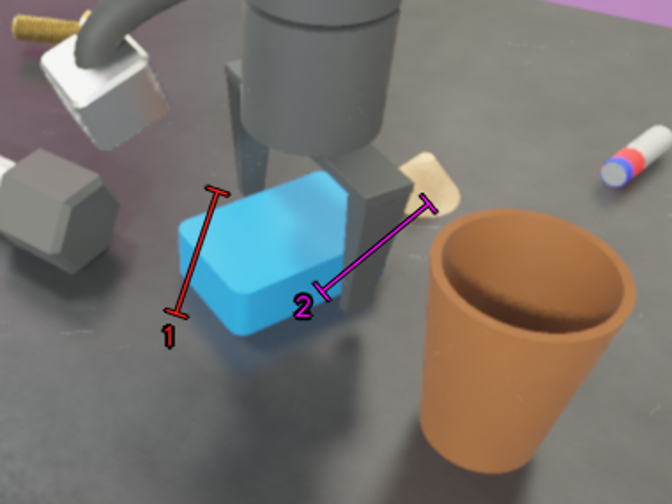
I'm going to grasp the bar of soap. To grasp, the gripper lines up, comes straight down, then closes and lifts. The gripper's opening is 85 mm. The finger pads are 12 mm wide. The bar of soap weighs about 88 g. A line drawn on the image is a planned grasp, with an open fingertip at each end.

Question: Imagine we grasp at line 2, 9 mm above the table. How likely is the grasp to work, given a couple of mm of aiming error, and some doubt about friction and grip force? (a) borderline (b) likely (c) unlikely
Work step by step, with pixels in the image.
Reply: Open fingertips: (321, 291) and (428, 203)
Way in: a finger hits the bar of soap at (314, 259).
Answer: c
